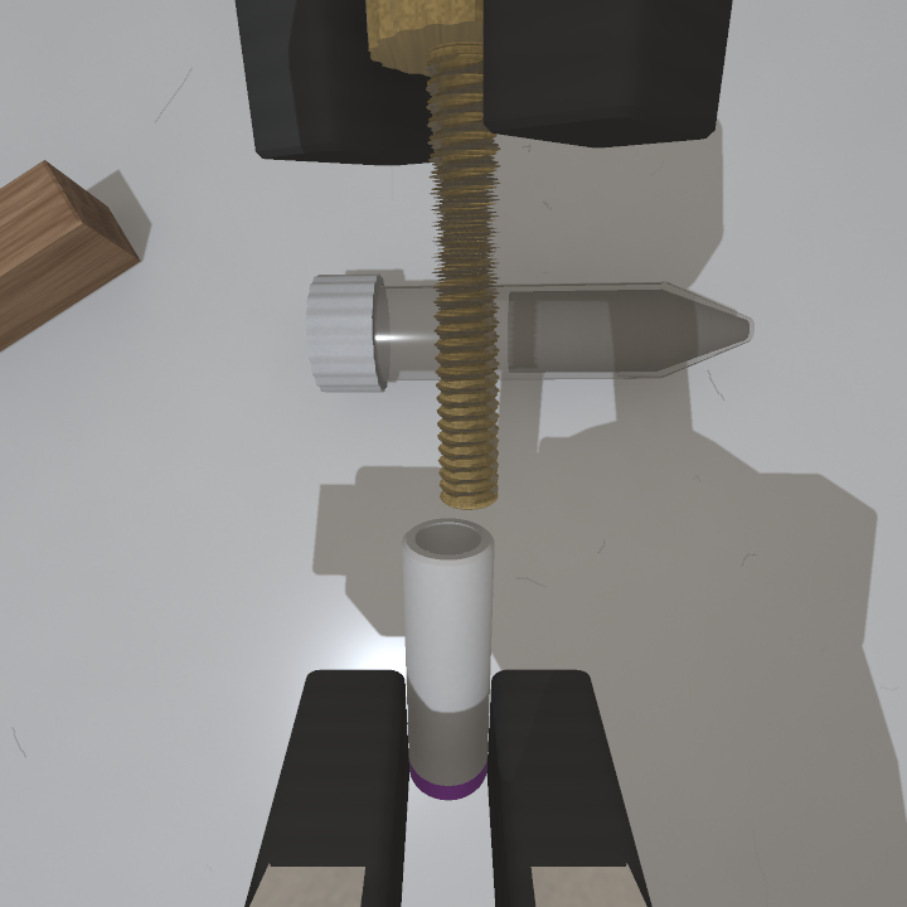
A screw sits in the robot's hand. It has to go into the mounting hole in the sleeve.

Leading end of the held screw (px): [469, 498]
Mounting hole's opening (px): [448, 537]
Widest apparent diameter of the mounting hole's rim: 67 px
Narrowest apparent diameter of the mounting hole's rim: 33 px
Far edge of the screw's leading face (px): [468, 486]
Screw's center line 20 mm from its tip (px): [466, 291]
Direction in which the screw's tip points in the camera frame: [0.03, 0.93, 0.36]
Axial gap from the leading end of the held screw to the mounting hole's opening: 2.6 mm
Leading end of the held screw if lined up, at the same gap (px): [448, 513]
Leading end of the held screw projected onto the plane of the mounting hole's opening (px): [468, 521]

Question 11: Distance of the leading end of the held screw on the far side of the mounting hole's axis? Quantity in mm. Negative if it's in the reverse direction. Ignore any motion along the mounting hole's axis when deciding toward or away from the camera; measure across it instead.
3.4

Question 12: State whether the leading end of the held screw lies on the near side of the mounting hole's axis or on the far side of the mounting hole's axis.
Far side

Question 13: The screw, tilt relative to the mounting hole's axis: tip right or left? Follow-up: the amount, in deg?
1° right

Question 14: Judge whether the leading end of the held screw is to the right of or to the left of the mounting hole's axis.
Right

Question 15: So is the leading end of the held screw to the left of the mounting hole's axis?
No
